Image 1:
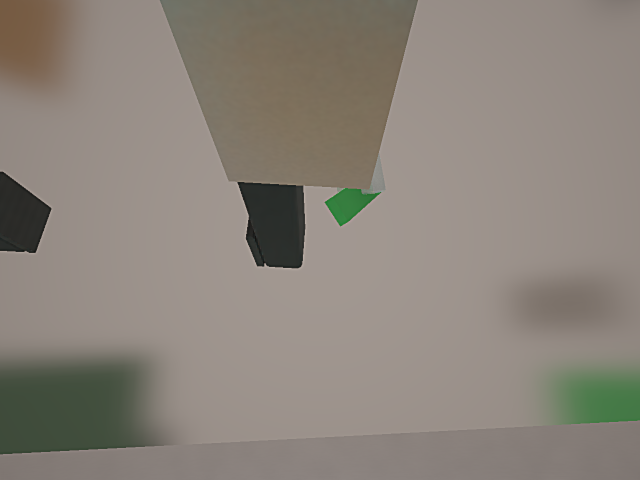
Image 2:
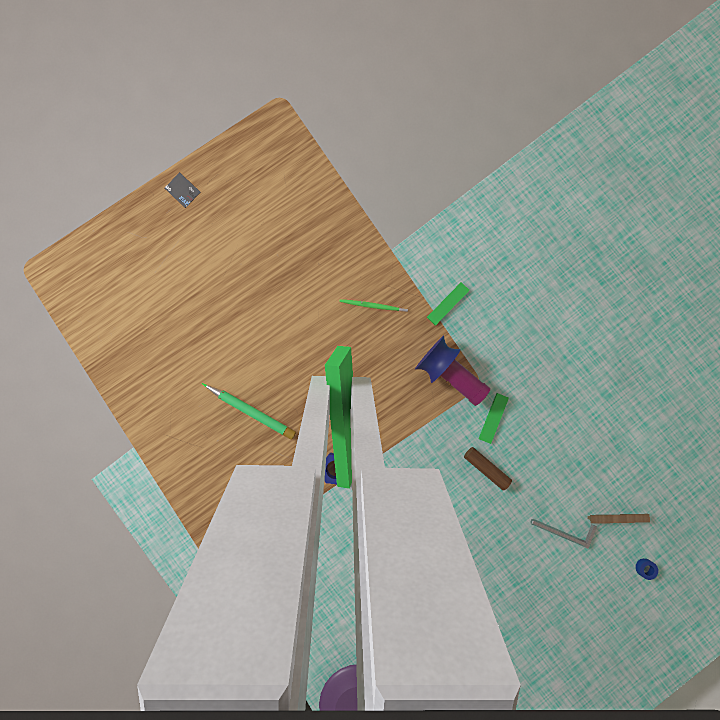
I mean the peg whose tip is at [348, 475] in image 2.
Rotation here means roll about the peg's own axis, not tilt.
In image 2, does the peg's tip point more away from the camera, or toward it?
away
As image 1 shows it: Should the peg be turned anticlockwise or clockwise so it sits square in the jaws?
clockwise
